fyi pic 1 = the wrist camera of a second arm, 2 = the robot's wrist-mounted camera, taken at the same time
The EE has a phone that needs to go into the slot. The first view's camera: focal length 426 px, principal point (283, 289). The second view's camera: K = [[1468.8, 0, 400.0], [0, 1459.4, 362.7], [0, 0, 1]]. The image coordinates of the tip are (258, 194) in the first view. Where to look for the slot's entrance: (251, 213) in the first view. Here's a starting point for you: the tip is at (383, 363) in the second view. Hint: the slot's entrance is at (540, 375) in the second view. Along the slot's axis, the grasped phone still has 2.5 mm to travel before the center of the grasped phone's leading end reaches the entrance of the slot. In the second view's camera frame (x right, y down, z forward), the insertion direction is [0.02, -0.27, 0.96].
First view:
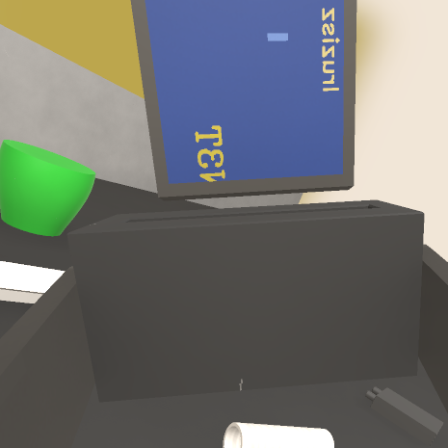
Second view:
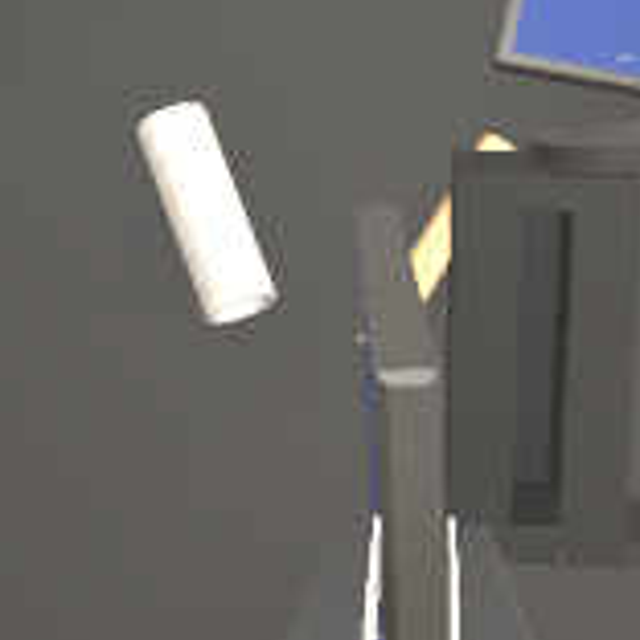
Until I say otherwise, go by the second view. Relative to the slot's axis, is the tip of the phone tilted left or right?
left

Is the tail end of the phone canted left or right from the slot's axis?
right

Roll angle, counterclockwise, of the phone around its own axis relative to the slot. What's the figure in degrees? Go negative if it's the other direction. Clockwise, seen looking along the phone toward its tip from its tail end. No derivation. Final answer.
2.9

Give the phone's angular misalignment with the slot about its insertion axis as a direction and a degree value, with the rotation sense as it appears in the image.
anticlockwise 2.9 deg

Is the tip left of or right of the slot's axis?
left

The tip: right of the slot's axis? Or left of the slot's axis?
left

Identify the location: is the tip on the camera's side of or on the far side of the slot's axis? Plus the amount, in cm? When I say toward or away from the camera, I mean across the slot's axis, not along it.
camera's side, 0.5 cm

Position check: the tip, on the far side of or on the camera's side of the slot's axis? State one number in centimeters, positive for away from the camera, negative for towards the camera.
-0.5

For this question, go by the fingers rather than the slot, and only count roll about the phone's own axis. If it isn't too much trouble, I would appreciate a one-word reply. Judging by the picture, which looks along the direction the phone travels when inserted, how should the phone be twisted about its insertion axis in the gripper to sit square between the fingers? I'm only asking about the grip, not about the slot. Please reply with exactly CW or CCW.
CW

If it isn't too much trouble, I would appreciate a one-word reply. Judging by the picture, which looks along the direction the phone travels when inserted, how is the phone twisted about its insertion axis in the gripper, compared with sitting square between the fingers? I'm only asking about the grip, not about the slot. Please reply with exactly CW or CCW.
CCW

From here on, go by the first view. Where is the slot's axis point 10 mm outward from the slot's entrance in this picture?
(248, 170)

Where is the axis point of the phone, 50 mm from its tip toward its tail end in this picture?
(246, 4)

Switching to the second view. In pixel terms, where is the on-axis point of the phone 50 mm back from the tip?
(394, 452)

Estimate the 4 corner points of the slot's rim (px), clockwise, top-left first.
(523, 212), (572, 213), (557, 529), (510, 528)

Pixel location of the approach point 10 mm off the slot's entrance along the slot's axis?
(544, 391)

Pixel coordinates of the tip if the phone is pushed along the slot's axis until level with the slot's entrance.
(383, 359)

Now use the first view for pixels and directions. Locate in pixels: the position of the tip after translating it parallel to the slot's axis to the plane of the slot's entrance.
(258, 202)
